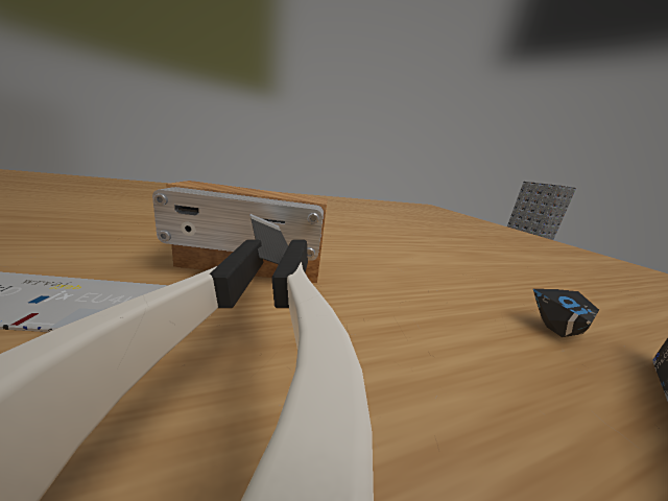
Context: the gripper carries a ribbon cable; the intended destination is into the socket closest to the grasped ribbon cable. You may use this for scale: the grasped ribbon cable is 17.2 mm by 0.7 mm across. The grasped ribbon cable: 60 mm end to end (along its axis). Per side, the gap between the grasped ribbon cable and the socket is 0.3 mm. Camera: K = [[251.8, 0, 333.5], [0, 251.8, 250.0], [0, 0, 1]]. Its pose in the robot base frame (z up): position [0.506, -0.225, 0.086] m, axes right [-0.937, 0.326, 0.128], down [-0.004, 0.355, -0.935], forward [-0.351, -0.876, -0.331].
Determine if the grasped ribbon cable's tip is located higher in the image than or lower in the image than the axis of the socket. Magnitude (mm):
Higher, 2 mm
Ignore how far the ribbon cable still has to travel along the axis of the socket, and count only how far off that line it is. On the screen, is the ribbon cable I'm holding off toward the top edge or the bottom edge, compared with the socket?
top
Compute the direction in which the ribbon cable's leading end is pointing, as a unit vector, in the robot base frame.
[0.02, -1.00, 0.03]
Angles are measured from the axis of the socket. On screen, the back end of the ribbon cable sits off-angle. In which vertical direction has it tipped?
Down
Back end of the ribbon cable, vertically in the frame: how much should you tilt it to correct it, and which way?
4°, up
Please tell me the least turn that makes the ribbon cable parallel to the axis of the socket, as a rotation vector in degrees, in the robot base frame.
[1, -1, -20]
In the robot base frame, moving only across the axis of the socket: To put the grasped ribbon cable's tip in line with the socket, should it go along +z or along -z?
-z
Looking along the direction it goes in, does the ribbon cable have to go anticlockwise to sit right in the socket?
Yes
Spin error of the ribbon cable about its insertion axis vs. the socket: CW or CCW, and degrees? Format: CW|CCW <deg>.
CW 22
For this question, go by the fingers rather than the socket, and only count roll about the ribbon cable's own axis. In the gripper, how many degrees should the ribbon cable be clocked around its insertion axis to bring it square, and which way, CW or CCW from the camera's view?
31° CCW
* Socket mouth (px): [270, 220]
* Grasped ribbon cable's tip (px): [264, 220]
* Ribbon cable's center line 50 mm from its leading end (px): [277, 254]
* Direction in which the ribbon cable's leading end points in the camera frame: [-0.34, -0.38, 0.86]
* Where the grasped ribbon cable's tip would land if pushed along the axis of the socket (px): [268, 217]
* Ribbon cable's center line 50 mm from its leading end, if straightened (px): [231, 248]
